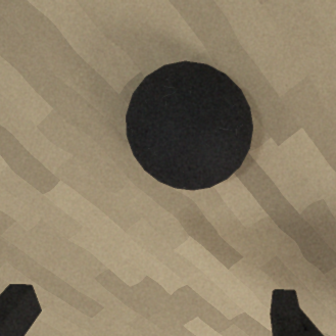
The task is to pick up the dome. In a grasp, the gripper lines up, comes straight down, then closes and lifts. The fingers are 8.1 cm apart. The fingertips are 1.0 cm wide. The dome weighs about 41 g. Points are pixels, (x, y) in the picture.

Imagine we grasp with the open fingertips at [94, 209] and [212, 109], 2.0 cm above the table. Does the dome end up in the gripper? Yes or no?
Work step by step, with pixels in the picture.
Way in: a finger hits the dome at [218, 116].
Answer: No
